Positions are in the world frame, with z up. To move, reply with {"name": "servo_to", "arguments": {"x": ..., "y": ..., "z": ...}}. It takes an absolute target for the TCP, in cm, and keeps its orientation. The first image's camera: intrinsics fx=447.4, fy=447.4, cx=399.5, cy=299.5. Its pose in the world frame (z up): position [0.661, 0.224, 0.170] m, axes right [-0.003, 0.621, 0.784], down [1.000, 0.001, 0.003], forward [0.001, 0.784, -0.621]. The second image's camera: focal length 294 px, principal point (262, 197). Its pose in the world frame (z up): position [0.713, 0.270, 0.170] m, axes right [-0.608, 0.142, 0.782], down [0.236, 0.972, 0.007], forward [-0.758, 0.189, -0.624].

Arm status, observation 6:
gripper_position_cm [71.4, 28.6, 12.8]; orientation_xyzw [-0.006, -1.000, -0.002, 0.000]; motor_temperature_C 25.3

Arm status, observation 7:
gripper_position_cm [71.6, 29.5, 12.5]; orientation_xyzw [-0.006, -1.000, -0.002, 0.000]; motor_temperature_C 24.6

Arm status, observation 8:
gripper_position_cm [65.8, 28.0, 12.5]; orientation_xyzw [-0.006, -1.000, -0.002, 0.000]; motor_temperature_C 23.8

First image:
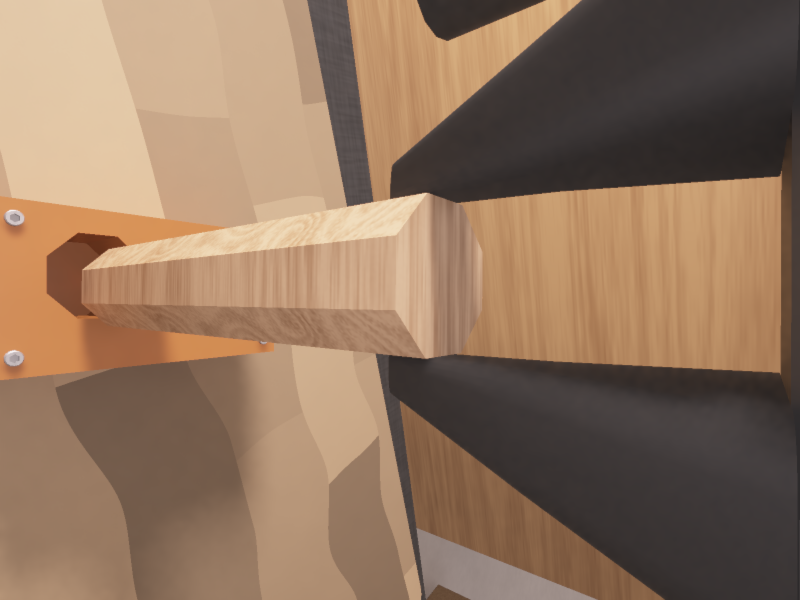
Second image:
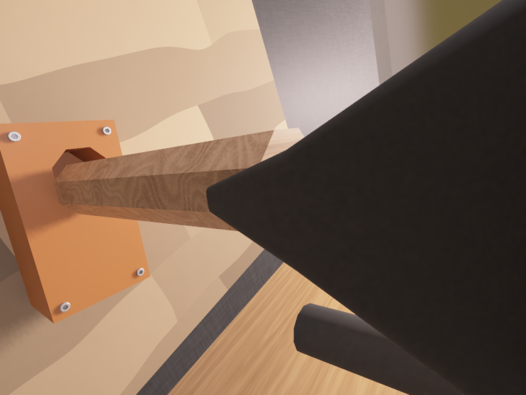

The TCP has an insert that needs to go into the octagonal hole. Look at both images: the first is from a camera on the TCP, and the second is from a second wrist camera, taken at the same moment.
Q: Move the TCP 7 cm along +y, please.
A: {"name": "servo_to", "arguments": {"x": 65.8, "y": 35.0, "z": 12.5}}
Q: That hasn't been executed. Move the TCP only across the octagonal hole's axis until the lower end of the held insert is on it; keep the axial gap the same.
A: {"name": "servo_to", "arguments": {"x": 65.5, "y": 27.4, "z": 12.5}}
